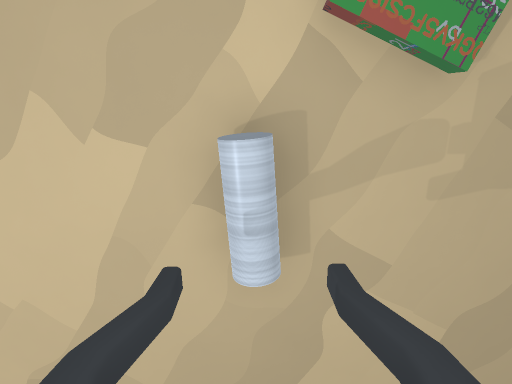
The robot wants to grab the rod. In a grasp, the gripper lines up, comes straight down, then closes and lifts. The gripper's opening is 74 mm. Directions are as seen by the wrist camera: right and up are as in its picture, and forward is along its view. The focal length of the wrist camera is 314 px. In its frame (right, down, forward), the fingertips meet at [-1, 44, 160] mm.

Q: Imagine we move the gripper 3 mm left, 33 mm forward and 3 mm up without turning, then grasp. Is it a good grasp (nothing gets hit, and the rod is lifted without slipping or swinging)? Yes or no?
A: No

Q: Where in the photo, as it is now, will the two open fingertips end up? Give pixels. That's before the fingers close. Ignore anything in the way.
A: [189, 259] and [310, 257]

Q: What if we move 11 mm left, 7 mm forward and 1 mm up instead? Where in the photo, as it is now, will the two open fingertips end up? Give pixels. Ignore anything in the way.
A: [165, 273] and [304, 270]

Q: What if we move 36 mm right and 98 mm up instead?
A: [252, 87] and [397, 85]
